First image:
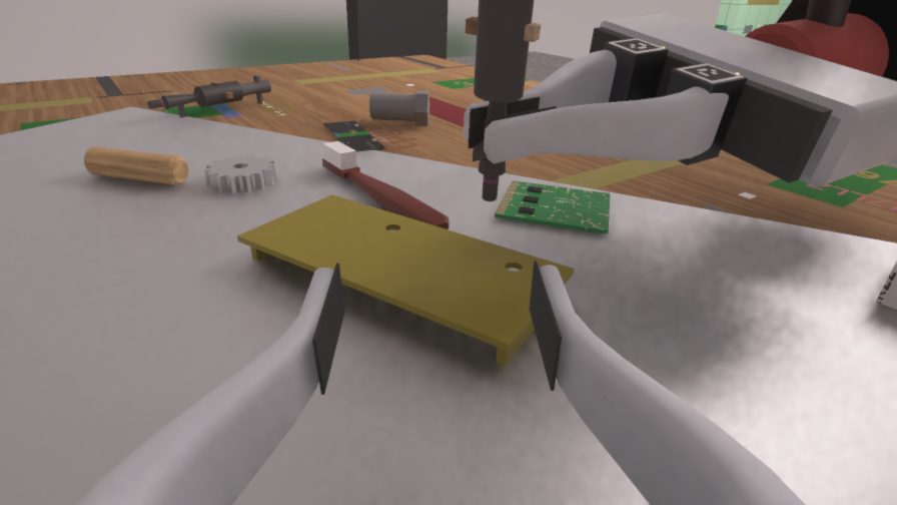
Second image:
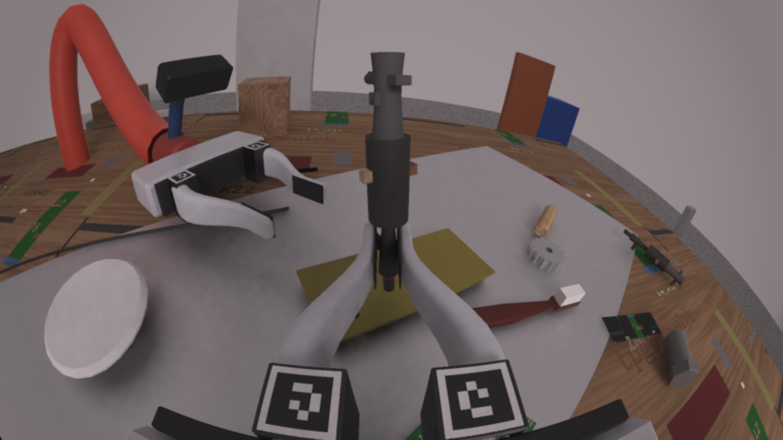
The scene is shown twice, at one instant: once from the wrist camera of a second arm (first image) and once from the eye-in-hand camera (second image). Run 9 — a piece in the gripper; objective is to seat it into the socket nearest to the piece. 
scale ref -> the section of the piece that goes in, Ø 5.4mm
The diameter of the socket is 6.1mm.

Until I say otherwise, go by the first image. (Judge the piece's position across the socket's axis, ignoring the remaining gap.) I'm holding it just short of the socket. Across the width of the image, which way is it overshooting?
To the left.

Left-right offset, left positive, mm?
11 mm

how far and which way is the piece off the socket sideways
11 mm left

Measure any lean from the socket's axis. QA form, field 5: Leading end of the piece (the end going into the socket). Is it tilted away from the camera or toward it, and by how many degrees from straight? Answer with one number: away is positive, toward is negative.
8.7°

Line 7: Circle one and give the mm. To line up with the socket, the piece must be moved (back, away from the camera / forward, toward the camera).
Forward, toward the camera, 11 mm

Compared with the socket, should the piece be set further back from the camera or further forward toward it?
Further forward

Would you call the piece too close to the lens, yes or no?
No
